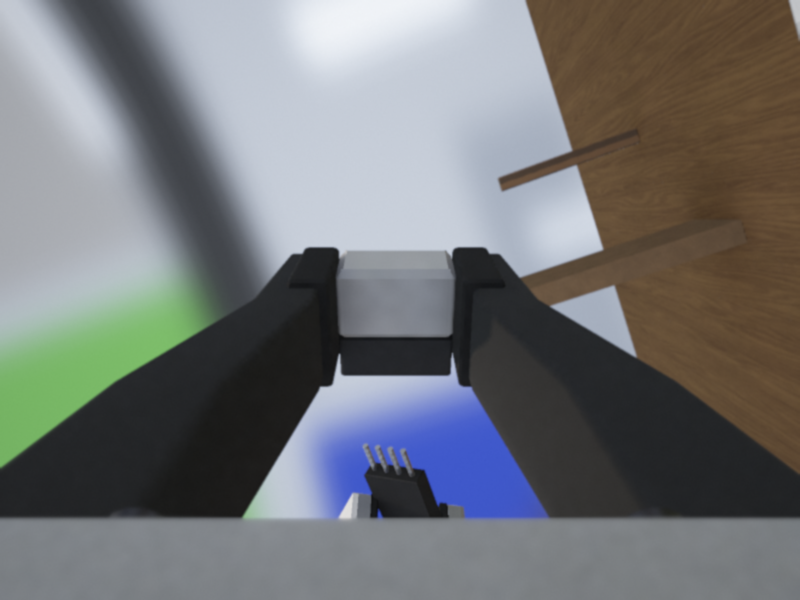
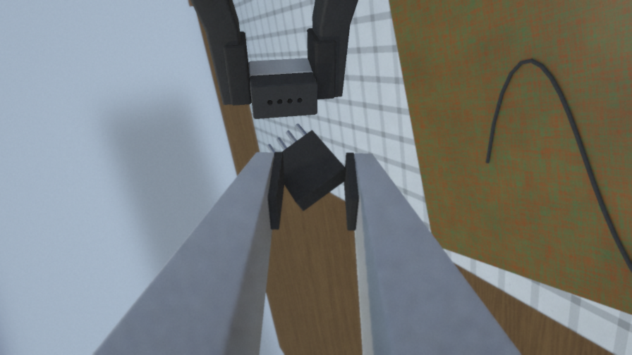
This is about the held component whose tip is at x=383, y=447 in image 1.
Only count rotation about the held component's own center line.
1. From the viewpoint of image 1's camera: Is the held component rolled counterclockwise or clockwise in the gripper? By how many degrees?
26 deg clockwise
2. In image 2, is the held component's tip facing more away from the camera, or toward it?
away
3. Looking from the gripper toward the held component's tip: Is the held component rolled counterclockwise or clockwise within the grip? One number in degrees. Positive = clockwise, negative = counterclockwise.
-26
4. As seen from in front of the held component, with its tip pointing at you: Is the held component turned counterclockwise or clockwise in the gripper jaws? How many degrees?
26 deg clockwise
